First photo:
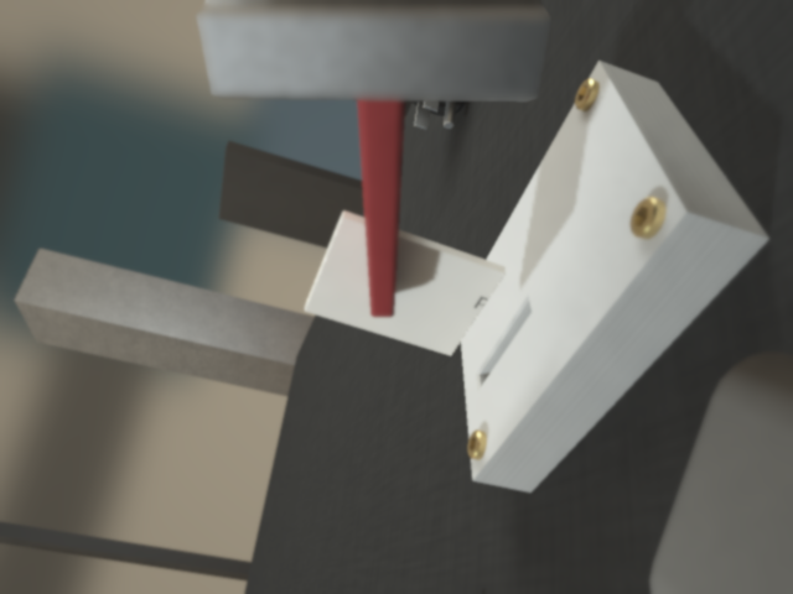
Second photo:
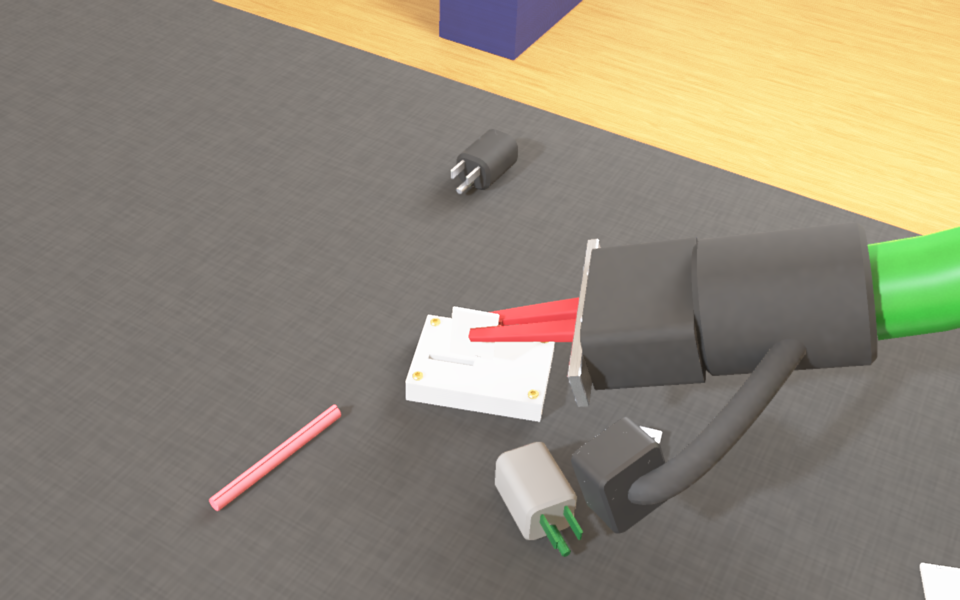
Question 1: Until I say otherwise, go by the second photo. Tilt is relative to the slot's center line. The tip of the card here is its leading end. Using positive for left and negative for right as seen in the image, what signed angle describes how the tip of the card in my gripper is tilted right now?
3°

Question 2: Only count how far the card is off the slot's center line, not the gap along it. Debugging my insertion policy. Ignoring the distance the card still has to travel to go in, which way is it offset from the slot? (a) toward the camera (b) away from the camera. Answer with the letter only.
a

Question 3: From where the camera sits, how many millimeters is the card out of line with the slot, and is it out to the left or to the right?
11.2 mm, to the right

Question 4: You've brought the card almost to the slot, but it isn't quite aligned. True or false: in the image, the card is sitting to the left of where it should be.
False

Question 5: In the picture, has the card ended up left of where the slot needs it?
No
